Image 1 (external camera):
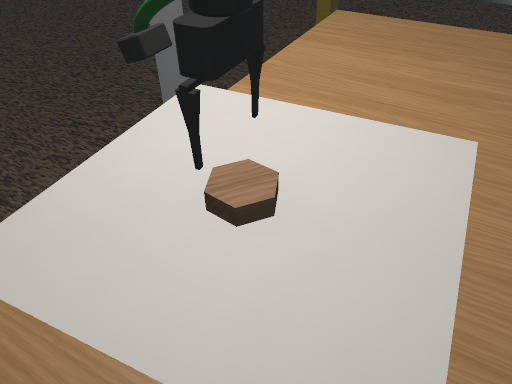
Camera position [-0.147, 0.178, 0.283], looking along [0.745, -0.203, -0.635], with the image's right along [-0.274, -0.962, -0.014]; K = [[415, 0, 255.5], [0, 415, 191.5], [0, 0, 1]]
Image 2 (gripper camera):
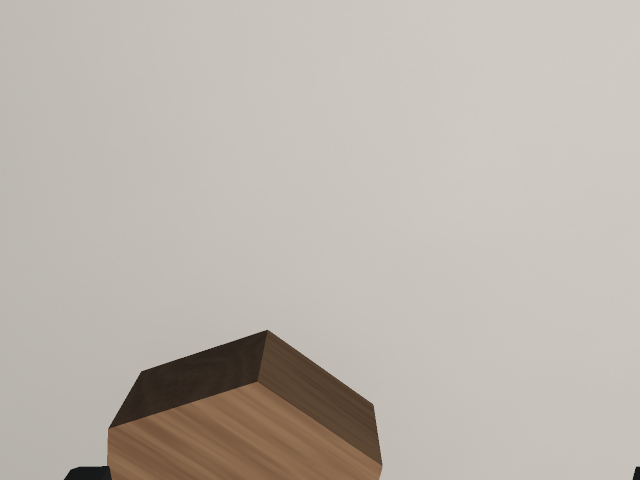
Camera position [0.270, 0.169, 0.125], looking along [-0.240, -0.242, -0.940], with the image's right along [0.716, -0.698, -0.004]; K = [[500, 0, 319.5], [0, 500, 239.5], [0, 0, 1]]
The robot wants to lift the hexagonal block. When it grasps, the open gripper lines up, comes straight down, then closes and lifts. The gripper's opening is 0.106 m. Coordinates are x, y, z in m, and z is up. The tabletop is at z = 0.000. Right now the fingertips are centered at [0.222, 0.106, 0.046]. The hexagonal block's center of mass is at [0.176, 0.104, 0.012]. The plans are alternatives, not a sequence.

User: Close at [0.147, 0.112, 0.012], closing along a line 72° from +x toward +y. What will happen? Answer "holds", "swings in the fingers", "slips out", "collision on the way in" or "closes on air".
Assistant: slips out

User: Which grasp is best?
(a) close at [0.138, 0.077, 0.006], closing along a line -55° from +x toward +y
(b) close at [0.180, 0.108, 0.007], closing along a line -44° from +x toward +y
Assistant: (b)

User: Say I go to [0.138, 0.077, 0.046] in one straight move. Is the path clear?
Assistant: Yes.

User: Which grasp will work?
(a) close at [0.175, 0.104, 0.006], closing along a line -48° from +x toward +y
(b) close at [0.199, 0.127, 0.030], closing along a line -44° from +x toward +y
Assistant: (a)

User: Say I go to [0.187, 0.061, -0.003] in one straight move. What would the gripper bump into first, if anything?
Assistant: The hexagonal block

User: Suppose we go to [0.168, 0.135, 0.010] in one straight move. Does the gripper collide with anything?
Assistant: Yes.
